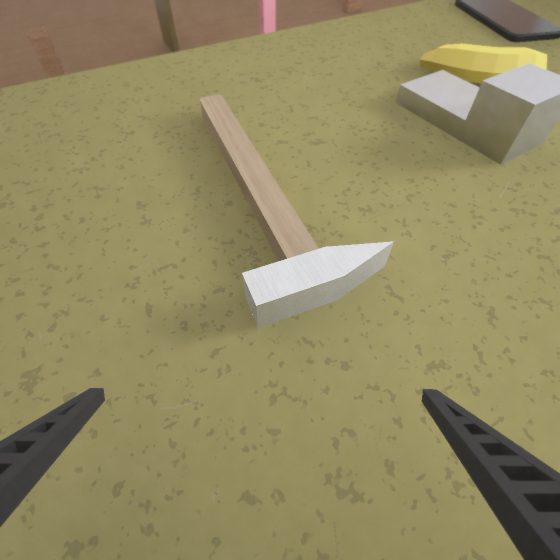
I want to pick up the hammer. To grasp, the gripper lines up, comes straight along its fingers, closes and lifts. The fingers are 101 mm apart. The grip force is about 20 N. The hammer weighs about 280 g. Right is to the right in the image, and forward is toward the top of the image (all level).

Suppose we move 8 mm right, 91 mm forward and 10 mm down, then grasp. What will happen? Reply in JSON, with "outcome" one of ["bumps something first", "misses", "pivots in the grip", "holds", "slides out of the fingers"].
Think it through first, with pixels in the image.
Open fingertips: (184, 218) and (388, 219)
Their height above the table: 42 mm
Way in: clear.
Between the pads: nothing. They close 24 mm to the side of it.
Answer: {"outcome": "misses"}

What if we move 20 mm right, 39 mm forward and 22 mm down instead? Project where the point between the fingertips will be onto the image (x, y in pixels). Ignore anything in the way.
(313, 321)

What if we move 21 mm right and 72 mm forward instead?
(315, 232)
